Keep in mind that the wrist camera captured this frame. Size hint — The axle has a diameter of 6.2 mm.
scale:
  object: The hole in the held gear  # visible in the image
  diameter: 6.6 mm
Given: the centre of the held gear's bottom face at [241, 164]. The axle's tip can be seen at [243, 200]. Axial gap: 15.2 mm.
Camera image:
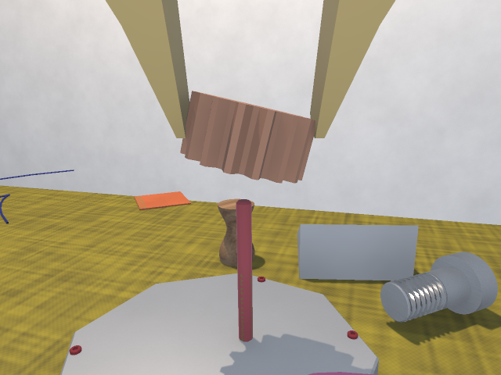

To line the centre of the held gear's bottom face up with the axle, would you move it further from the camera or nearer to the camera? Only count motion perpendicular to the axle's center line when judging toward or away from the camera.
Further
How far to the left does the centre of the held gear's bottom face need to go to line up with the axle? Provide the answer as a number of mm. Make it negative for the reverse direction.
-0.5
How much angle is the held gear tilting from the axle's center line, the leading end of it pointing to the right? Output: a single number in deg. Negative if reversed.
-14
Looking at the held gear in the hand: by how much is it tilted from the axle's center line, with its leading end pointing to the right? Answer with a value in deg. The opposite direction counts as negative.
-14
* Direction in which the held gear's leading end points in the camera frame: [-0.23, 0.95, 0.22]
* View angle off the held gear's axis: 80°
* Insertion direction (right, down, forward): [0.01, 0.97, 0.24]
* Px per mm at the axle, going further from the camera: 0.7
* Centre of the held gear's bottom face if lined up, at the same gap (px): [243, 162]
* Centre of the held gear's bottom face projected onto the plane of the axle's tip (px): [242, 203]
